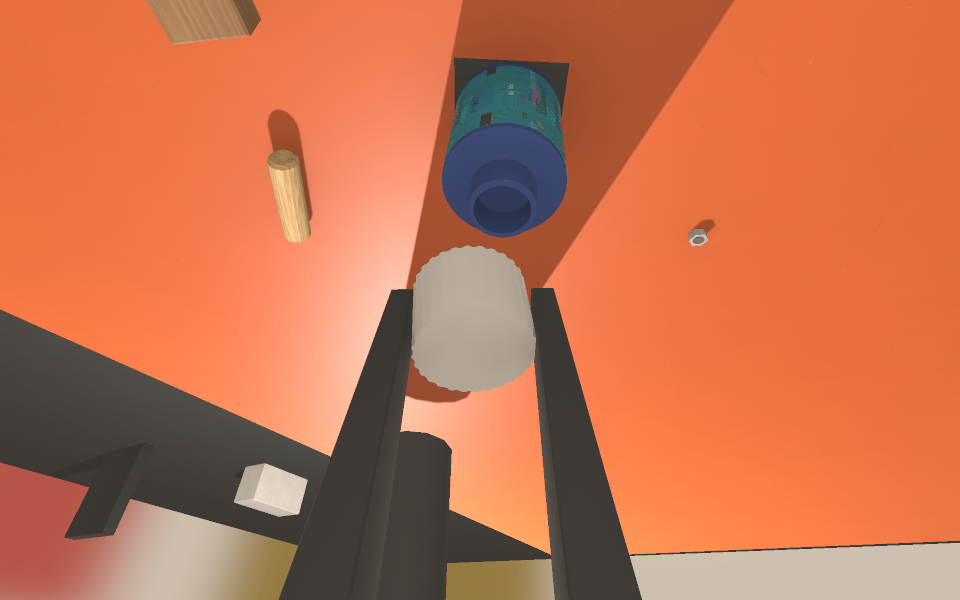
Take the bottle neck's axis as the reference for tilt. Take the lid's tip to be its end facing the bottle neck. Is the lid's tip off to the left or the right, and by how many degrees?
The left, 8°

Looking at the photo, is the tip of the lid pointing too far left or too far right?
It's pointing too far left.

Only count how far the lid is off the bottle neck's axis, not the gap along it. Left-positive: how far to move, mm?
-8.8 mm

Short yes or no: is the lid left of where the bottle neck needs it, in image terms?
Yes

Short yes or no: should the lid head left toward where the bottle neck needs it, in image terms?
No

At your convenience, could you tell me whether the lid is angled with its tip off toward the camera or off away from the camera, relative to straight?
Away

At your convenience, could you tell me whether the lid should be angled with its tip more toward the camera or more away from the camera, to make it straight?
Toward

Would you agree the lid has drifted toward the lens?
Yes

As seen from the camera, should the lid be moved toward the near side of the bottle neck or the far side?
far
